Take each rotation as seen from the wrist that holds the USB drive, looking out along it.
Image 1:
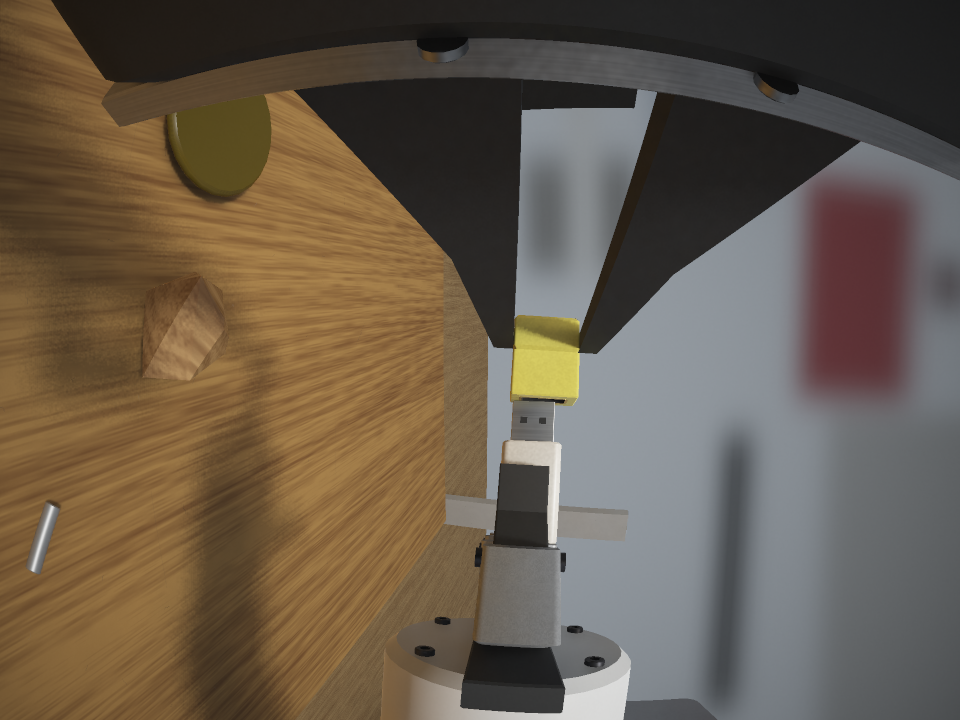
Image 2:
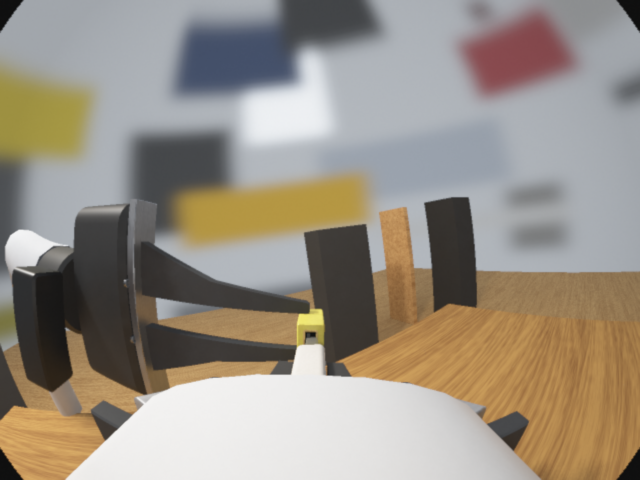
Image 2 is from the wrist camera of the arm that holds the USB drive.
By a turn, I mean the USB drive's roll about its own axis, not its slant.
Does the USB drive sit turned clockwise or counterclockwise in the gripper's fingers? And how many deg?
5° counterclockwise
